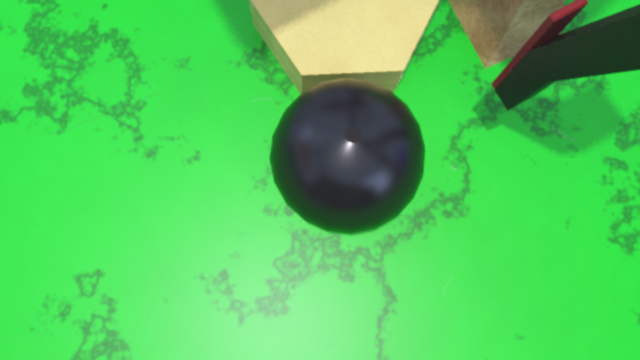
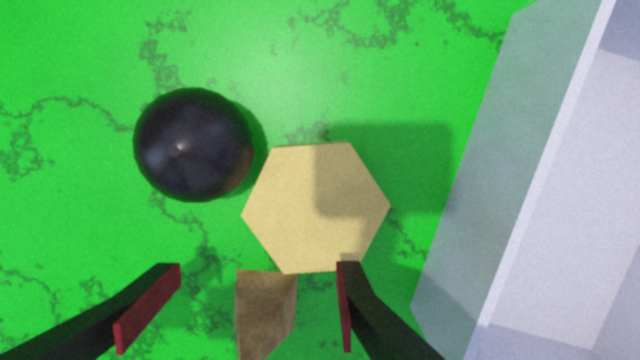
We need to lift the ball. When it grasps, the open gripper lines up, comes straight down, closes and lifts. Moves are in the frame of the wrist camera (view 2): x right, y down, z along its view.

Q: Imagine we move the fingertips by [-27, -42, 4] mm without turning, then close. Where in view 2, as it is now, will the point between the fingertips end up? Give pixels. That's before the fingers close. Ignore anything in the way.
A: [195, 168]

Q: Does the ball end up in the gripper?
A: Yes.

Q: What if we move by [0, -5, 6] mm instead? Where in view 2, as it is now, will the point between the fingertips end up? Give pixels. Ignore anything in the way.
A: [261, 257]

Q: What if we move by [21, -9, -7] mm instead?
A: [311, 254]

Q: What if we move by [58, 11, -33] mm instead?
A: [427, 335]

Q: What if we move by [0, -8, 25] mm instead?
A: [267, 242]

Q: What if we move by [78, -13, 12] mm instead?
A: [442, 234]
